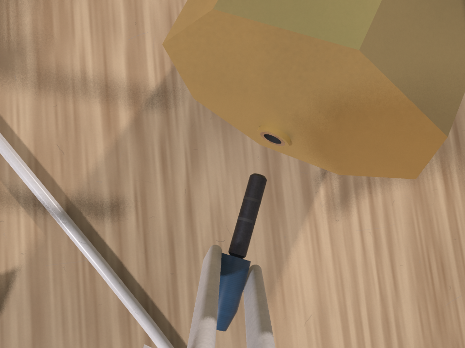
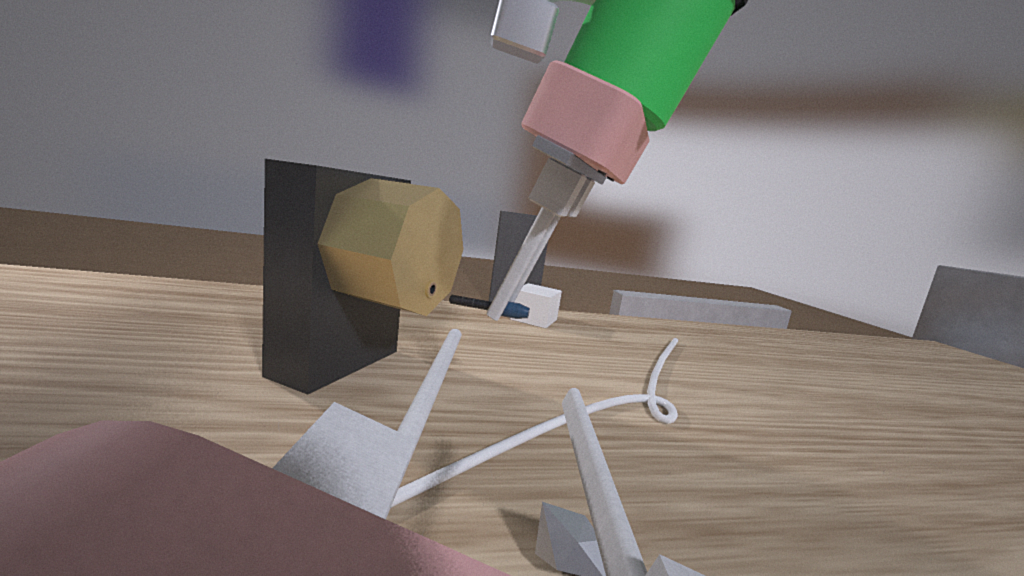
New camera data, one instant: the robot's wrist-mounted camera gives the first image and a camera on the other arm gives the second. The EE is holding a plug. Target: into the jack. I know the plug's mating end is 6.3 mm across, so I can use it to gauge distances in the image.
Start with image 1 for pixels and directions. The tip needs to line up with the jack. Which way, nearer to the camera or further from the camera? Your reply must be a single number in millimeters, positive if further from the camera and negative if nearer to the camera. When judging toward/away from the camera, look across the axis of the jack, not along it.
-4.6
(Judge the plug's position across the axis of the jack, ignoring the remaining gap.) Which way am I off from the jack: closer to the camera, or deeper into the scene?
Deeper into the scene.
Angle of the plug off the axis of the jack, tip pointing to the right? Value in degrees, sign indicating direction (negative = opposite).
-10
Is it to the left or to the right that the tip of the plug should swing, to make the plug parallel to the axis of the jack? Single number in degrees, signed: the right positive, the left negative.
10
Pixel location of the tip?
[259, 175]
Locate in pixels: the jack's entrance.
[272, 139]
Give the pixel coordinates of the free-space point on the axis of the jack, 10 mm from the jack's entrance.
[260, 163]
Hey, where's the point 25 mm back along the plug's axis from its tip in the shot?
[240, 243]
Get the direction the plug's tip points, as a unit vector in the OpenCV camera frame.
[0.28, -0.94, 0.20]
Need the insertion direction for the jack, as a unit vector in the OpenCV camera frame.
[0.43, -0.88, 0.20]
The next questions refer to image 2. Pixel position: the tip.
[450, 298]
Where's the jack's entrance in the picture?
[432, 289]
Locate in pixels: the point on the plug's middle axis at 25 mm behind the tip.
[485, 305]
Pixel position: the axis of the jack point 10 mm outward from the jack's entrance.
[445, 292]
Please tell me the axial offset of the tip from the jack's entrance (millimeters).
13.0
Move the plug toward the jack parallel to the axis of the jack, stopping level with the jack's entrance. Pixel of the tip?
[433, 294]
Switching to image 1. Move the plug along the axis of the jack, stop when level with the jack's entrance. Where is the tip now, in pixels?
[274, 144]
